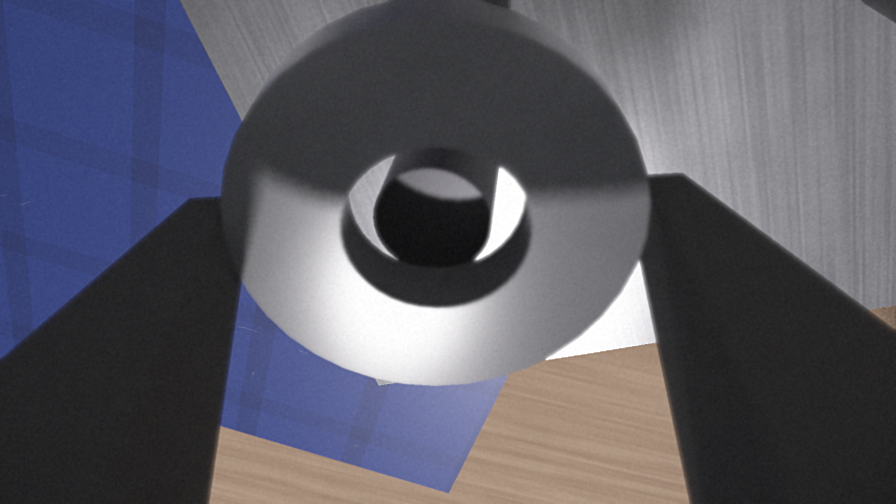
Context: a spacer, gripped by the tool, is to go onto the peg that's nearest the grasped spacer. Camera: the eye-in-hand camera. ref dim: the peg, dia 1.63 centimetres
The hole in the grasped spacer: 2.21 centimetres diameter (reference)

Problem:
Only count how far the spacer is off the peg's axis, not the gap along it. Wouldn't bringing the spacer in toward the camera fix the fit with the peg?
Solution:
No
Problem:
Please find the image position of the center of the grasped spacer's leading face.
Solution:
(436, 196)
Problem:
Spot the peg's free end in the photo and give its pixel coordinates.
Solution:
(432, 223)
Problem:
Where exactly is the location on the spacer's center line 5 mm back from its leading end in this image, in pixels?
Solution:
(436, 217)
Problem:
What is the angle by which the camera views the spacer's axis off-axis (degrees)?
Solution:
30°
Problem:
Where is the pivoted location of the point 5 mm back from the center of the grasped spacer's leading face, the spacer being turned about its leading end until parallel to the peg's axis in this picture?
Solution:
(430, 217)
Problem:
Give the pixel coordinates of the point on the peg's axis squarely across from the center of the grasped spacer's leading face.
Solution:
(428, 236)
